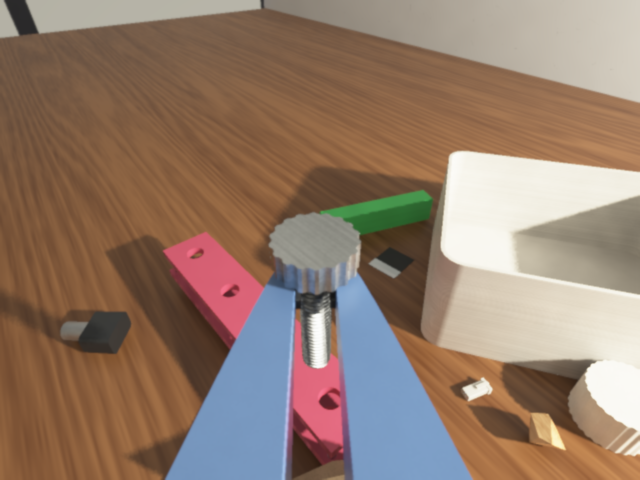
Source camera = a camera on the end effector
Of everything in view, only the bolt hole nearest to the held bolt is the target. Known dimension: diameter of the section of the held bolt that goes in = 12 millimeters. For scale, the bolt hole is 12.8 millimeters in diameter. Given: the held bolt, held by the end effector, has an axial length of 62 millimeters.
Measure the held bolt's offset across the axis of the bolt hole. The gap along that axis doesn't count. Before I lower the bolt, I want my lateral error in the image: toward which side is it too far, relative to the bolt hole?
The left.

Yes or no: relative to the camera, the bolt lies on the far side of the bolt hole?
No

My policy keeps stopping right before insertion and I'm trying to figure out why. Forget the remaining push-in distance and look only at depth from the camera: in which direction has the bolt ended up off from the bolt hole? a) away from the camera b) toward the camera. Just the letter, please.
b

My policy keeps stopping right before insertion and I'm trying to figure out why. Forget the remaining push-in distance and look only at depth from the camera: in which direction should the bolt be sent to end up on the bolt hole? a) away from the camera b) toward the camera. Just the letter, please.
a
